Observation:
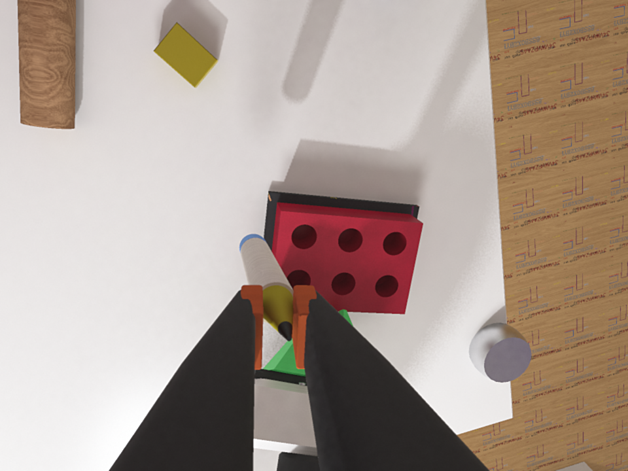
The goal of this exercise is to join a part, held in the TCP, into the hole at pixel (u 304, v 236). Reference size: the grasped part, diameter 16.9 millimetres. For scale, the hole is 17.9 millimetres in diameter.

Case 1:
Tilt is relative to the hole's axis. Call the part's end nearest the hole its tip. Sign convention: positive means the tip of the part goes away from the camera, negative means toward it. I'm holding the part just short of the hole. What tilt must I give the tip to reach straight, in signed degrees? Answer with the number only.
-5.7
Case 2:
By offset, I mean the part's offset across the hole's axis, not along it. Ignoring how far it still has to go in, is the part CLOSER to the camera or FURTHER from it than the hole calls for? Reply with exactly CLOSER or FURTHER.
CLOSER
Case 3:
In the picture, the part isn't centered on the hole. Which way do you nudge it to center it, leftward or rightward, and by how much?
Rightward, 33.4 mm
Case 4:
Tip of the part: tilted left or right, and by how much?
Left by 4.0°
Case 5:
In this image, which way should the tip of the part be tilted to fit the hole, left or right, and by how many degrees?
Right, 4.0 degrees
